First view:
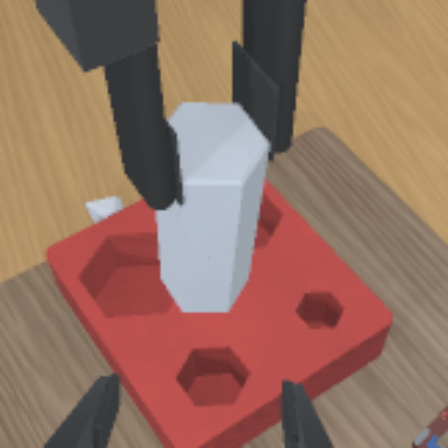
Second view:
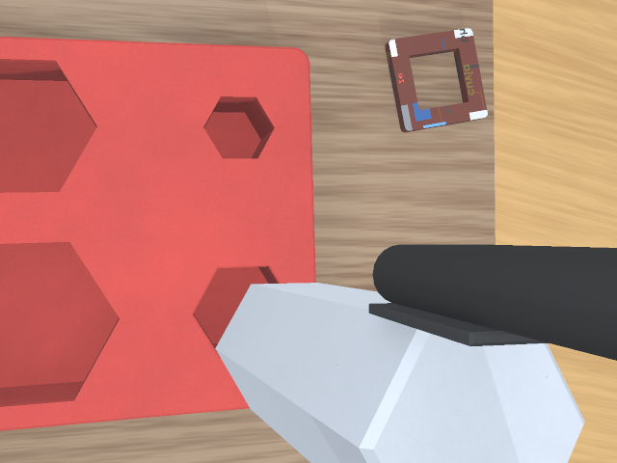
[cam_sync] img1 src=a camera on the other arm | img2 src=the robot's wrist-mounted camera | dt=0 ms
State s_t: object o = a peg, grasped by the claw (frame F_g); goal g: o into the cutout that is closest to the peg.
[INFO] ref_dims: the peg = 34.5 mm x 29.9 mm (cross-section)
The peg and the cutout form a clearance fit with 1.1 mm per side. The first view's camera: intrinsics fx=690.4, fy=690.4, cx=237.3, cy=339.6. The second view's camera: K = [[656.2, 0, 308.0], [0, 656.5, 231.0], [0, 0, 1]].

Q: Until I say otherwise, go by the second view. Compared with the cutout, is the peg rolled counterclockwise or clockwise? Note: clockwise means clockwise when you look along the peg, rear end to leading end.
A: clockwise
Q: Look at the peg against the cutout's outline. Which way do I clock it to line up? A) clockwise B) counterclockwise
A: B
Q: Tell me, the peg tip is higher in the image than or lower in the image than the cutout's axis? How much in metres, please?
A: higher, 0.0011 m
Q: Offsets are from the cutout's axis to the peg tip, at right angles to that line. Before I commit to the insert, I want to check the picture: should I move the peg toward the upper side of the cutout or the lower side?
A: Move it toward the lower side in the picture.
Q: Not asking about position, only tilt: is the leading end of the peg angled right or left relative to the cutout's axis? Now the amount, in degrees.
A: left, 7°
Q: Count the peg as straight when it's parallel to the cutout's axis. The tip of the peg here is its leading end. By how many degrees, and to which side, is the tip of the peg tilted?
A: 7° to the left
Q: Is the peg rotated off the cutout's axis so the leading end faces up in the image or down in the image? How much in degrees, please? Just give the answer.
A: down, 1°
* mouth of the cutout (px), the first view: (212, 375)
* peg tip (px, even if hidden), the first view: (204, 280)
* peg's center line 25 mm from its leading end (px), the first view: (206, 246)
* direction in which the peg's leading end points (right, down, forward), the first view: [-0.07, 0.41, 0.91]
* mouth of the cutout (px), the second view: (244, 311)
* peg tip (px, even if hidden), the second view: (283, 343)
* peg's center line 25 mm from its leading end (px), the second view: (320, 360)
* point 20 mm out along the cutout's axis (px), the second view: (252, 318)
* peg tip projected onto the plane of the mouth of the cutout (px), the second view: (241, 308)
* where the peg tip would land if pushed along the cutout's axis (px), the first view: (213, 372)
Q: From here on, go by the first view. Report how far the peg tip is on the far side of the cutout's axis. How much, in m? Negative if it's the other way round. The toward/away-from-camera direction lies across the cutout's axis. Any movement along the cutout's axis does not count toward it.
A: +0.0016
